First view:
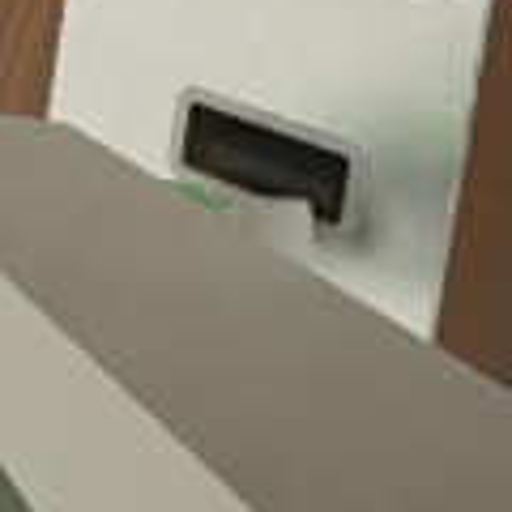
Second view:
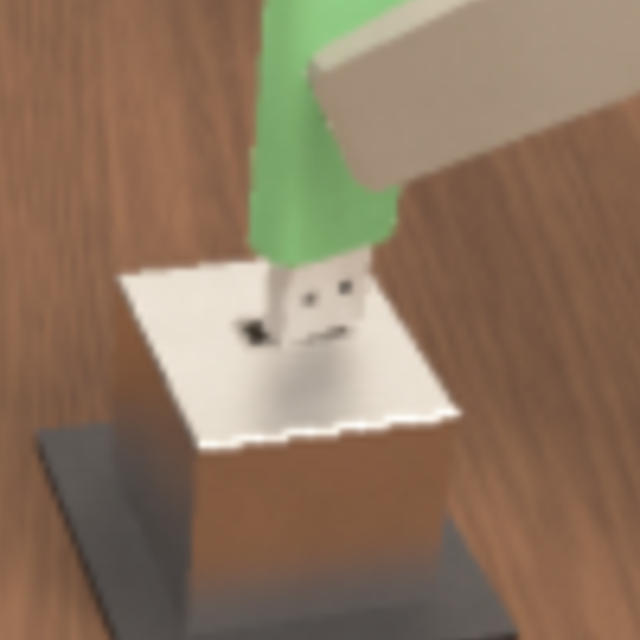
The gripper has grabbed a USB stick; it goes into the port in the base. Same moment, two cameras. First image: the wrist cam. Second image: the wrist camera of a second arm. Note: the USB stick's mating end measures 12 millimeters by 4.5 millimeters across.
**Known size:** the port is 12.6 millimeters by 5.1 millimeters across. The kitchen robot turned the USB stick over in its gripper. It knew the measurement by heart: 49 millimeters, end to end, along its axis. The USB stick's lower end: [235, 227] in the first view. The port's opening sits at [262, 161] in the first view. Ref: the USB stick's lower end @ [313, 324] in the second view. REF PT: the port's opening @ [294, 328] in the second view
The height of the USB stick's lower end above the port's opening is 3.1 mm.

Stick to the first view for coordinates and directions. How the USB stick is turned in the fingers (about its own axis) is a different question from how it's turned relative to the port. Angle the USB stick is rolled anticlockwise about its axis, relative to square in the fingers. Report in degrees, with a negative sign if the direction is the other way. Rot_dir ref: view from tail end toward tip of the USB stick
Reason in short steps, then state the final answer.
Across its tip, its midline runs from [231, 194] to [239, 260]
Square in the fingers, that would run from [242, 197] to [228, 256]
So it's rolled about 22° anticlockwise
Answer: 22
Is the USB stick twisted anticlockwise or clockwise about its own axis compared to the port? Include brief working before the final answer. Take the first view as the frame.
Across its tip, its midline runs from [231, 194] to [239, 260]
Matched to the port, that would run from [240, 196] to [230, 257]
So it's rolled about 17° anticlockwise
Answer: Anticlockwise
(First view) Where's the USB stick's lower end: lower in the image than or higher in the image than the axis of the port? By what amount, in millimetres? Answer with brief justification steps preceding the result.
Tip at [235, 227], port at [262, 161]
Gap along the axis ≈ 3.1 mm
Pushed straight in, it lands at [264, 223]
Its miss has a component of 62.1 px toward the bottom of the picture
Scale that way ≈ 14.78 px/mm
Offset = 62.1 / 14.78 = 4.2 mm
Answer: Lower, 4.2 mm
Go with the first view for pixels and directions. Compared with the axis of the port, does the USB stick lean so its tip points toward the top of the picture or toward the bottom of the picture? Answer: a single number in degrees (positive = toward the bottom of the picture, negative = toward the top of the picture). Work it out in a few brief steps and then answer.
Tip at [235, 227]
10 mm back along its center line: [140, 240]
If it were straight, that would be at [140, 240]
The difference has a component of 0.0 px toward the bottom of the picture
At about 15.41 px/mm, that's 0.0 / 15.41 = 0.0 mm
Its tail end leans asin(0.0 / 10) = 0° that way
Answer: 0
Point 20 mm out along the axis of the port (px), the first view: [70, 184]
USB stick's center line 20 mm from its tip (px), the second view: [326, 177]
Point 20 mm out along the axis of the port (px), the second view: [306, 183]
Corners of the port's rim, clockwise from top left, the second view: [238, 323], [336, 311], [349, 333], [250, 345]
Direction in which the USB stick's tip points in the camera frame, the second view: [-0.03, 0.77, 0.64]
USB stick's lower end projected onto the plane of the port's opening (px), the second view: [311, 346]
